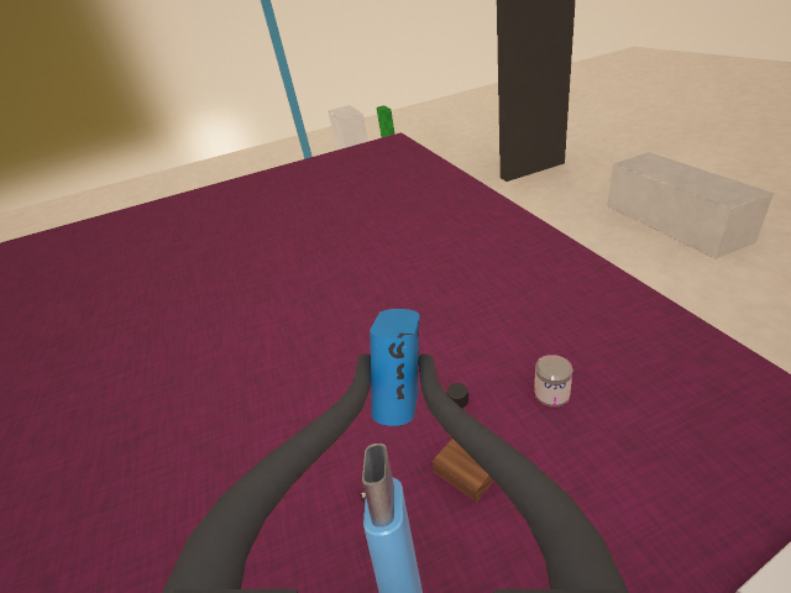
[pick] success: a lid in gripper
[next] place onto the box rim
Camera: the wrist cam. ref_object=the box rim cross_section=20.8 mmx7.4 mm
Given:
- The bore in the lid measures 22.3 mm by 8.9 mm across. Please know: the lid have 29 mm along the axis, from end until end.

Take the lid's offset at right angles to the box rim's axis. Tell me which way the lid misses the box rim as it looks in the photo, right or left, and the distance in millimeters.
Right, 10.5 millimeters
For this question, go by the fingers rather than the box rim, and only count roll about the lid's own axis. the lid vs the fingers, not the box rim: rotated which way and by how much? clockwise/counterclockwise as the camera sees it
clockwise, 8°
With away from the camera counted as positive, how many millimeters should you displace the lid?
-7.4 mm
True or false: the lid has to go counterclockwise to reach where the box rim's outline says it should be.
True.
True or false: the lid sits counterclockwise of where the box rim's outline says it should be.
False.
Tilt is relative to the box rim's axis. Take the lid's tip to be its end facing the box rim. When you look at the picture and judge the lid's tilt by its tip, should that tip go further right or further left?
The tip should go further right.
